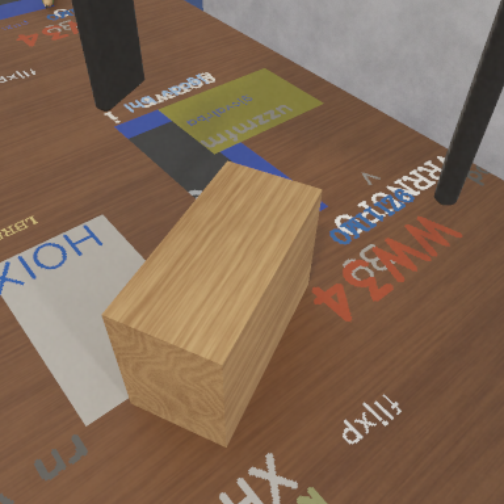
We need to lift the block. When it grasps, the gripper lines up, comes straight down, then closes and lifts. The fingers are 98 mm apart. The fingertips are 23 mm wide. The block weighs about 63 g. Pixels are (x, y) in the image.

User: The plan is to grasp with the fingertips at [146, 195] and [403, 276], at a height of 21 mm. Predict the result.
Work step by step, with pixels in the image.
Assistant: Way in: clear.
The fingers overlap it by 25 mm from their tips.
Width at the pads: 32 mm
Once gripped, the pads press on it head-on.
Weight: about 63 g
Center of mass: [226, 296], 31 mm horizontally from the middle of where it's gripped
The pads can hold that.
Answer: It's held firmly, and lifts cleanly.
